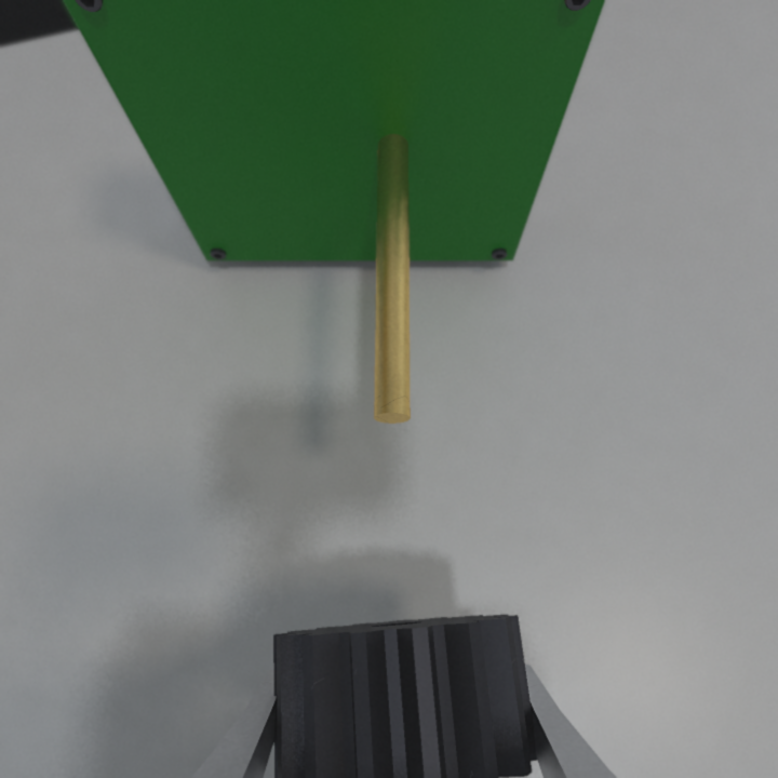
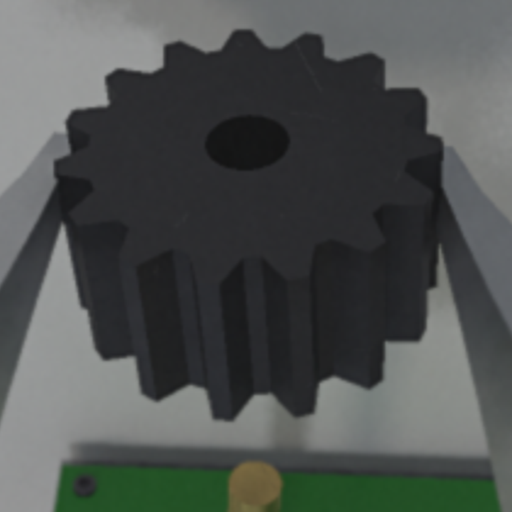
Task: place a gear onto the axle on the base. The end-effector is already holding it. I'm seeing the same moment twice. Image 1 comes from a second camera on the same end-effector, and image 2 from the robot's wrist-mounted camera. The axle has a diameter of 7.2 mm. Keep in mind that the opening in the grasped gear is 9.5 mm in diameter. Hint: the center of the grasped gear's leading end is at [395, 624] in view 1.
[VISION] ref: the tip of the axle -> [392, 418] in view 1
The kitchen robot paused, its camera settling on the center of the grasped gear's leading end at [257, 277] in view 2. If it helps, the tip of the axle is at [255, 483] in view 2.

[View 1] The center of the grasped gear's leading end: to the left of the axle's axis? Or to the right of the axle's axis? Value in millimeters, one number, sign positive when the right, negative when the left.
1
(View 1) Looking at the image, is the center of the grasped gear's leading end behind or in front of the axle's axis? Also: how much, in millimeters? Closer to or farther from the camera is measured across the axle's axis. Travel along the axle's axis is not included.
3 mm behind
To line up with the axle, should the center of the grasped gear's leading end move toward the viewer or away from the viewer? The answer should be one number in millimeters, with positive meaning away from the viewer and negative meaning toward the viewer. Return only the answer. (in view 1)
-3
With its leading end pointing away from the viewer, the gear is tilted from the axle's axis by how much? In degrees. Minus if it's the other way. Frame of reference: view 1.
0
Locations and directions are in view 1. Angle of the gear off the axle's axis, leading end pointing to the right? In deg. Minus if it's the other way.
-5
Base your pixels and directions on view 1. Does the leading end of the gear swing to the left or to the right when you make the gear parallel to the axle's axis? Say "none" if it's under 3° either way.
right
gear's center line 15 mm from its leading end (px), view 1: [402, 718]
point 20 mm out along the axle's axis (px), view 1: [391, 521]
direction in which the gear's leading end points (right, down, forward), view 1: [-0.08, -0.94, 0.34]
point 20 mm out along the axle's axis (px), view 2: [259, 389]
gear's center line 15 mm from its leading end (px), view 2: [250, 186]
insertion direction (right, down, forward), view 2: [-0.02, 0.78, 0.62]
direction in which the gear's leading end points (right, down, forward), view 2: [0.06, 0.78, 0.62]
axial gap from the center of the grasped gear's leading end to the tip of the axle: 38 mm
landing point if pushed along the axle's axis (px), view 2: [249, 466]
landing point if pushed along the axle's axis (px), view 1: [396, 422]
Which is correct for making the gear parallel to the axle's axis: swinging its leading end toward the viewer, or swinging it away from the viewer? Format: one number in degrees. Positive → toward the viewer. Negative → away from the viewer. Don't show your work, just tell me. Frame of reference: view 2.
0
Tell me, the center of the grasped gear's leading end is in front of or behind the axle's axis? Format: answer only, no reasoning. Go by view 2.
behind
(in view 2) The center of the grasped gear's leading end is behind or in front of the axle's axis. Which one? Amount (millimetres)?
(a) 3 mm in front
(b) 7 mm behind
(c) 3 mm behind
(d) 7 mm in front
c
